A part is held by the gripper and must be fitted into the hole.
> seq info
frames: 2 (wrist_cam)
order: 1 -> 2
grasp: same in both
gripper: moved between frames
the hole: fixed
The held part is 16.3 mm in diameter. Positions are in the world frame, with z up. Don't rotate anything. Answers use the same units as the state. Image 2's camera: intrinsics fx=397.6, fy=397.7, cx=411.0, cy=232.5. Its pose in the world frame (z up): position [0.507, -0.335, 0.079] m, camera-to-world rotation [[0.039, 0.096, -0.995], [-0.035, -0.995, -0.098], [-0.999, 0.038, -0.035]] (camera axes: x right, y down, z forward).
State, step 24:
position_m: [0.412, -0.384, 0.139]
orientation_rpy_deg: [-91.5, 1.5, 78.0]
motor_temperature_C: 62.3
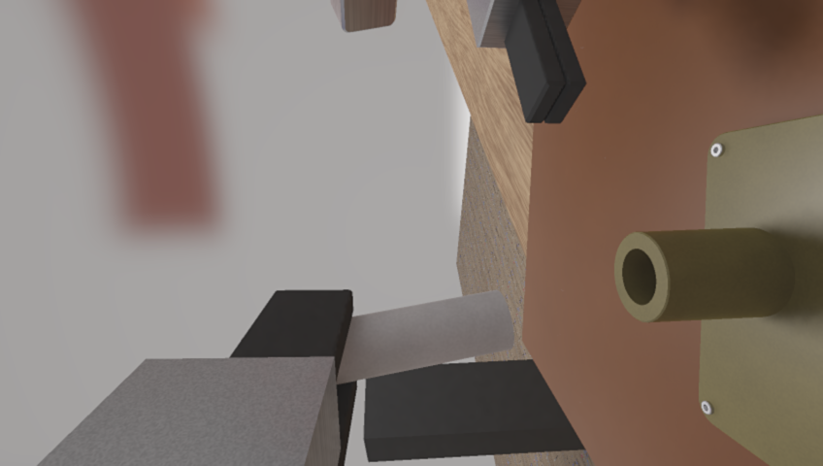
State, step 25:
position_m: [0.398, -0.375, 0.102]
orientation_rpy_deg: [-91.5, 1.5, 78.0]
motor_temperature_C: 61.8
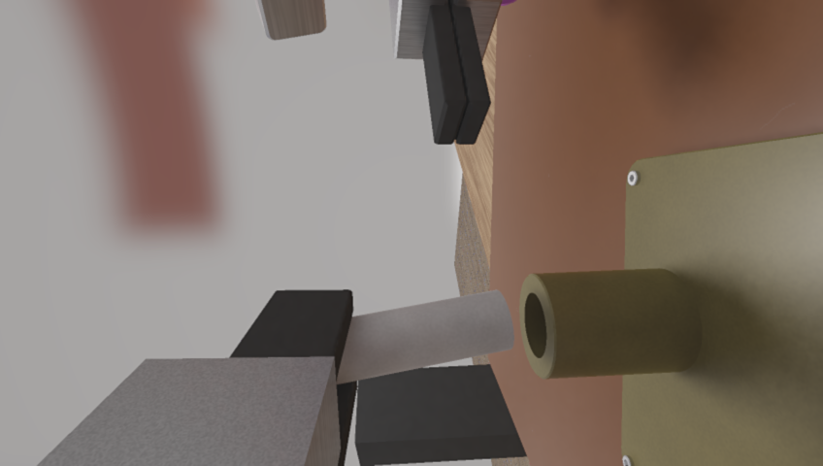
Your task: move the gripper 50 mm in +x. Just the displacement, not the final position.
[0.050, 0.000, 0.000]
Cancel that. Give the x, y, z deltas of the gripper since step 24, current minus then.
[-0.014, 0.009, -0.037]
